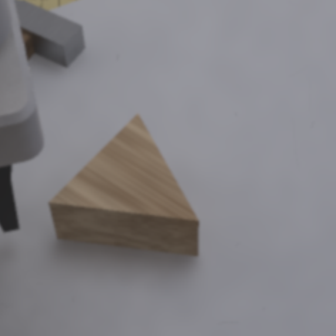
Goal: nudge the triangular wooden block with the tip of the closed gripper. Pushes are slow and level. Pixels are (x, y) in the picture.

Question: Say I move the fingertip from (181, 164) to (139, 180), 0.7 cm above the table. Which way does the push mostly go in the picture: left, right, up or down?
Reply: left

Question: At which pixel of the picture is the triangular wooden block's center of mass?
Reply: (130, 196)

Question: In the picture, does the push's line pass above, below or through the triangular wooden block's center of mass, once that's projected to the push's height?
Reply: Above it

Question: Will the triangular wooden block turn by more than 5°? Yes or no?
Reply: Yes
